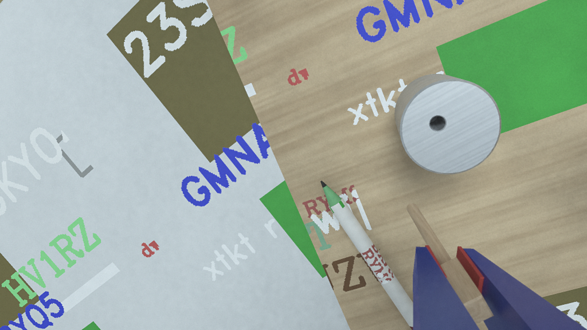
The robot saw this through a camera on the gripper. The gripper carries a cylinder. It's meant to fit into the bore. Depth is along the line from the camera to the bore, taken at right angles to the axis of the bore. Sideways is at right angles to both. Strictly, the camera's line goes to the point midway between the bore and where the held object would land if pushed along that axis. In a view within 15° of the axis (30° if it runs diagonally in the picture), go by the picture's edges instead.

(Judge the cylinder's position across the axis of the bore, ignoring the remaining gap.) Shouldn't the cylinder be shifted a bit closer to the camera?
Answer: Yes
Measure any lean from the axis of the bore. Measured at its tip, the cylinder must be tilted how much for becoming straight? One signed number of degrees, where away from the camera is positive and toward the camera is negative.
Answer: +5°
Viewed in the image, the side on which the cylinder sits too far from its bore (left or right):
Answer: Left
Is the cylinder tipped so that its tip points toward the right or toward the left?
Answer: Its tip points toward the left.
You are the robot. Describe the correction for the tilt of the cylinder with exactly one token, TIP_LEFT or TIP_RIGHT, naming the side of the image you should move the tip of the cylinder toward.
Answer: TIP_RIGHT
